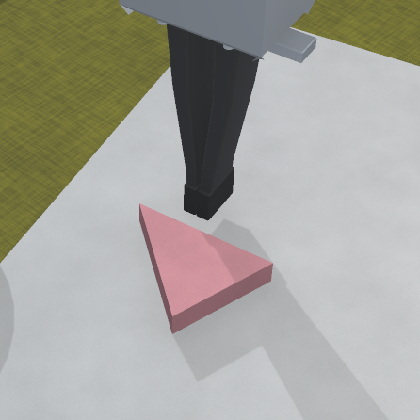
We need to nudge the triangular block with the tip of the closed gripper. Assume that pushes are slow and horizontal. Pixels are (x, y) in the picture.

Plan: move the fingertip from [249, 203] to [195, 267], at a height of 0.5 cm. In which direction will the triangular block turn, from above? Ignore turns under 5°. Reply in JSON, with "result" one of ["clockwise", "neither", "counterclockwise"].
{"result": "neither"}
